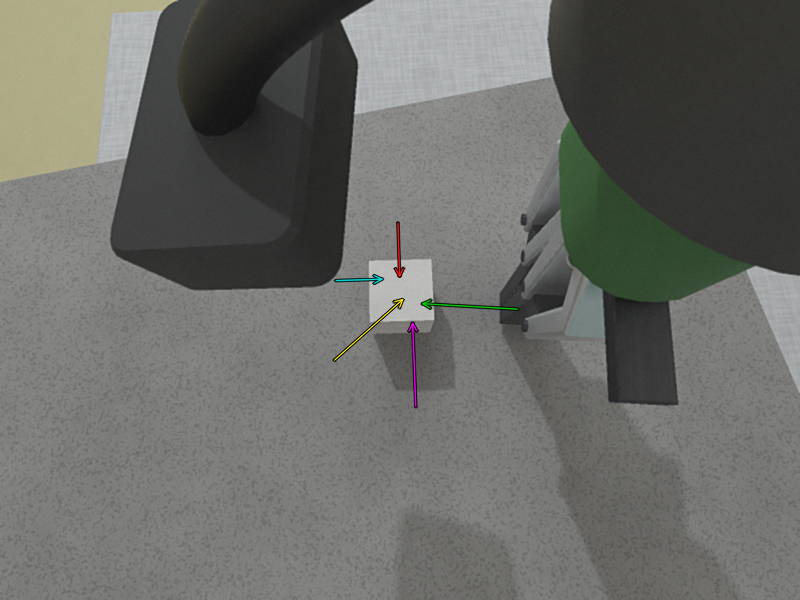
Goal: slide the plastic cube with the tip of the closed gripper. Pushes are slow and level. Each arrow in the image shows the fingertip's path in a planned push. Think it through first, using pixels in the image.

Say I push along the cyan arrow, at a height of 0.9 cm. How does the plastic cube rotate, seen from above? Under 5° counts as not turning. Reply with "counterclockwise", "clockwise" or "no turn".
Center of mass: [400, 298]
Path: [335, 280] to [381, 279]
Looking along the push, its line passes 1.1 cm left of the center of mass.
Pushing on the left turns it clockwise.
Answer: clockwise
